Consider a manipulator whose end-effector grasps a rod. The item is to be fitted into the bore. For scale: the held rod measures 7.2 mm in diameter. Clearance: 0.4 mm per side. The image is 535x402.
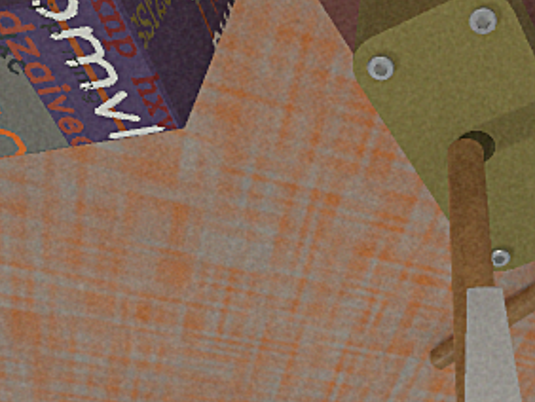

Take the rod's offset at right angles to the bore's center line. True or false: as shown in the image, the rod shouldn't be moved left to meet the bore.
True

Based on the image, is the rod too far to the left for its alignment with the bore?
Yes

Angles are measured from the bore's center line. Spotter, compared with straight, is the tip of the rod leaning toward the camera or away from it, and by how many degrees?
Toward the camera, 6°

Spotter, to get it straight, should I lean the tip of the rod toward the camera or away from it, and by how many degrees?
Away from the camera, 6°

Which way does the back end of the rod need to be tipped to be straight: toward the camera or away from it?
The back end needs to be tipped toward the camera.
